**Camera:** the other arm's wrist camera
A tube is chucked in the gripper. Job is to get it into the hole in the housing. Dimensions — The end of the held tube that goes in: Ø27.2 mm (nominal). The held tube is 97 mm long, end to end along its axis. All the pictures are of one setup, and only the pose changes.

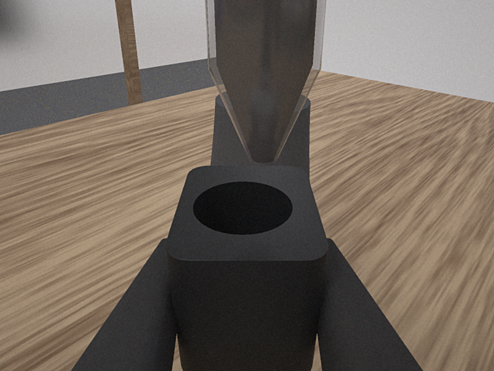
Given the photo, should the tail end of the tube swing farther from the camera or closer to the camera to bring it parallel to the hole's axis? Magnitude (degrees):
4 deg closer

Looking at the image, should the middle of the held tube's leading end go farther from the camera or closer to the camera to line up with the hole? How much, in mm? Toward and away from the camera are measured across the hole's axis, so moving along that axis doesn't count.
1.1 mm closer

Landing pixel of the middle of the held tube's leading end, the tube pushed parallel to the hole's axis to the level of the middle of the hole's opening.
(262, 203)

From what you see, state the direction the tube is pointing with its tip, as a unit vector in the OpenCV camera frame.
[0.01, 0.91, 0.42]

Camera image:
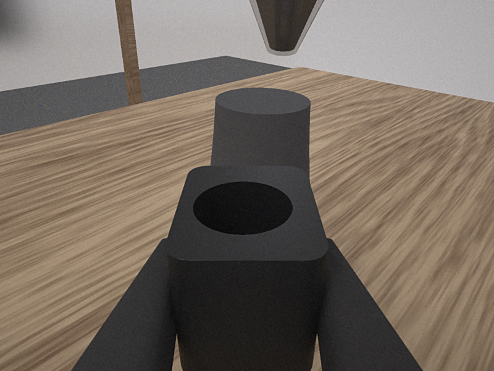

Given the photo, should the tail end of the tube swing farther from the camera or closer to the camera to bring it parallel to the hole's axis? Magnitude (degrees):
10 deg farther

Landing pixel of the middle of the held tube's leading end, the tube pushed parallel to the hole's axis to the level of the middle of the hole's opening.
(274, 205)

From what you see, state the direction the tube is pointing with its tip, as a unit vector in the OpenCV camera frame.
[-0.02, 0.77, 0.64]

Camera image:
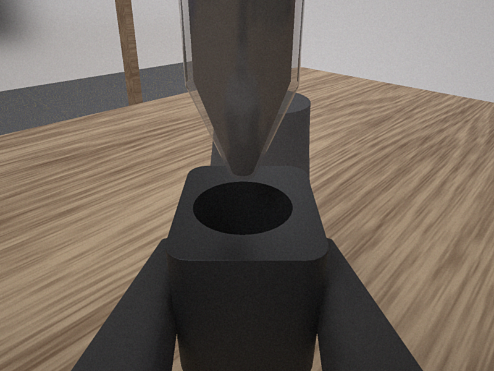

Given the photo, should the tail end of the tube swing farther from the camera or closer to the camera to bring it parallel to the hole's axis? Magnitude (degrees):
0 deg

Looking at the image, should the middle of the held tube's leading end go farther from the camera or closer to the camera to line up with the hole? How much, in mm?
0.0 mm

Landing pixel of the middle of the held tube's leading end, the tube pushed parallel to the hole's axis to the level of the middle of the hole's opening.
(242, 205)

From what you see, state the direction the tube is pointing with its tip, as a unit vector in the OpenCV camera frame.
[0.00, 0.87, 0.48]

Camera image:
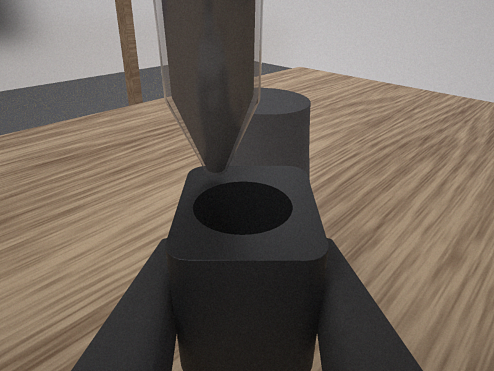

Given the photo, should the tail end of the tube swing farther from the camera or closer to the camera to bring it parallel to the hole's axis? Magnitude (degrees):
4 deg farther

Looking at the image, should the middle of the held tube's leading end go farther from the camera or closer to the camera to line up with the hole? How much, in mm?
17.1 mm closer

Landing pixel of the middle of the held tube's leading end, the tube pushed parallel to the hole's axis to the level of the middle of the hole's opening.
(216, 177)

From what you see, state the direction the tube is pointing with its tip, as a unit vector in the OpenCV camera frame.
[-0.01, 0.84, 0.55]

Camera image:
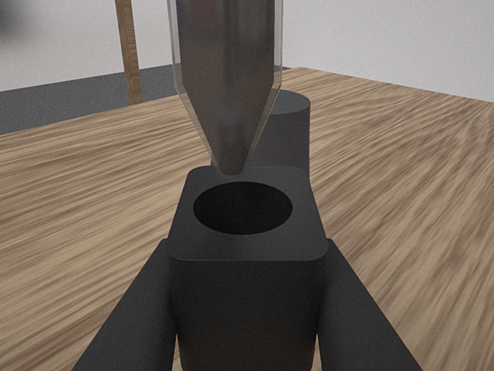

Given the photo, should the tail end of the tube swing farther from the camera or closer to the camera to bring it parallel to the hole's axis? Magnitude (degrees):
6 deg closer

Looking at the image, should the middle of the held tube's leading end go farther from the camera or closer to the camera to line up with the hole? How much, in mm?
2.9 mm closer

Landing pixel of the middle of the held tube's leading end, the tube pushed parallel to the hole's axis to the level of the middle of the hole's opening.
(232, 199)

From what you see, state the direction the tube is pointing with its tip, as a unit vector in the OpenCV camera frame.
[0.02, 0.92, 0.39]

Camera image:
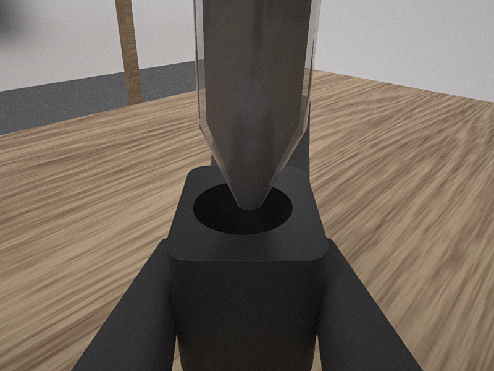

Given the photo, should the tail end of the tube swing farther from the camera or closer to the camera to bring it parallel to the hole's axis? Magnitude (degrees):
2 deg farther

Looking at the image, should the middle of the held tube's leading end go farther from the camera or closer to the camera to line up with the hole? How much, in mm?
0.3 mm closer

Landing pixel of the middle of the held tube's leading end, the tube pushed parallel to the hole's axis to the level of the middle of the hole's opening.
(249, 204)

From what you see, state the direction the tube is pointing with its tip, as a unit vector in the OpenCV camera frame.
[-0.03, 0.86, 0.52]
